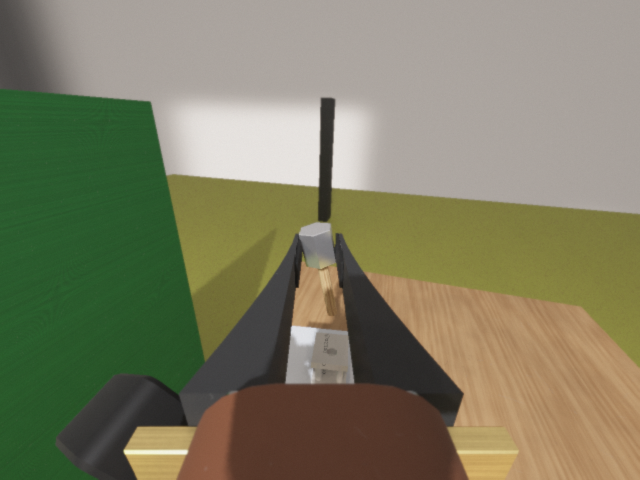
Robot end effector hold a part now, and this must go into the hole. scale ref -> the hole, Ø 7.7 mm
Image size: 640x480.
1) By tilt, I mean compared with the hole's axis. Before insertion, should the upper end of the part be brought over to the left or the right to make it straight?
right
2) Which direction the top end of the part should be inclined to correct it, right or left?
It should be inclined to the right.
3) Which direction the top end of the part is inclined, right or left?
It is inclined to the left.
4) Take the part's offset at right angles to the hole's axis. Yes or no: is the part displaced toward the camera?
Yes
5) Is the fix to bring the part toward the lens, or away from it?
Away from the lens, 4.7 mm.
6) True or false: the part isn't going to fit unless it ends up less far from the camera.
False
